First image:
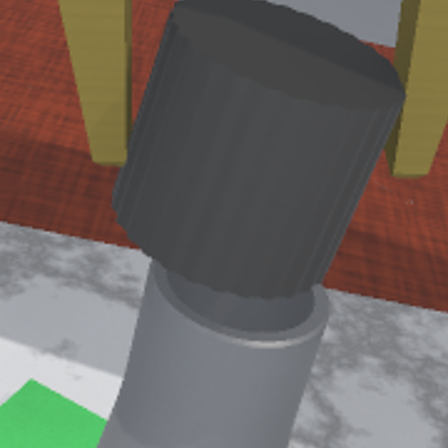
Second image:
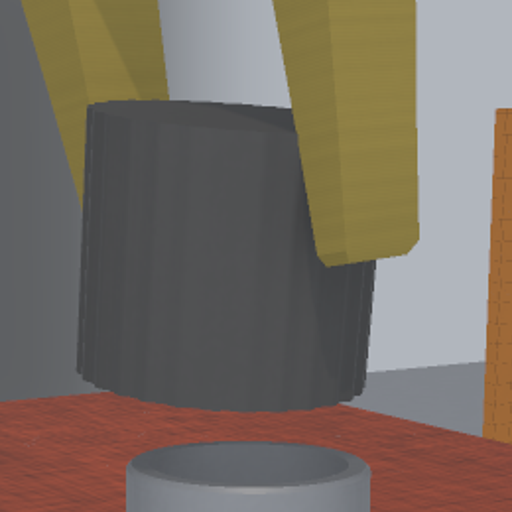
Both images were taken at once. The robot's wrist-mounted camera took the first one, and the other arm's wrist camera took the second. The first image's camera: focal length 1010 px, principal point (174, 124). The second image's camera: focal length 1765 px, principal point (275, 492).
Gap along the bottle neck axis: 8.1 mm
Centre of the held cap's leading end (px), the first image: (221, 225)
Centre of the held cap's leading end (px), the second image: (221, 375)
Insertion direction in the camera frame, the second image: [-0.01, 0.98, 0.21]
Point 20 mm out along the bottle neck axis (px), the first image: (277, 150)
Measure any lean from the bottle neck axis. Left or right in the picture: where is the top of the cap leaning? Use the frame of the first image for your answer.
Right
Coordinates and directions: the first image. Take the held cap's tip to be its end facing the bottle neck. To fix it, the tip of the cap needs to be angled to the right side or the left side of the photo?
It needs to be angled to the right side.
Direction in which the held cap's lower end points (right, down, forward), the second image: [-0.07, 0.95, 0.29]
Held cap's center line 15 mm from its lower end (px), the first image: (260, 124)
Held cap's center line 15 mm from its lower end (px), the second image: (230, 225)
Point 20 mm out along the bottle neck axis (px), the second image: (250, 259)
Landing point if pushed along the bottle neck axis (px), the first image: (207, 277)
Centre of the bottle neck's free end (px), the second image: (248, 462)
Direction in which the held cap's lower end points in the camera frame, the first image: [-0.29, 0.85, 0.43]
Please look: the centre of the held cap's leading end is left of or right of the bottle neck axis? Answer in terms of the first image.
Left
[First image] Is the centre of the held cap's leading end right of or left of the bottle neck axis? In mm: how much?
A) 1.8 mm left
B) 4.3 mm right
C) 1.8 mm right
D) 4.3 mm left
D
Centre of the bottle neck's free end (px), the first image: (240, 283)
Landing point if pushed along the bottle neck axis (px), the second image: (220, 455)
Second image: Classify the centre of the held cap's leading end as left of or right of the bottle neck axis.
Left
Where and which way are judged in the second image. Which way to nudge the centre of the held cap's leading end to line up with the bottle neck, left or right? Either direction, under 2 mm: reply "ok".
Right
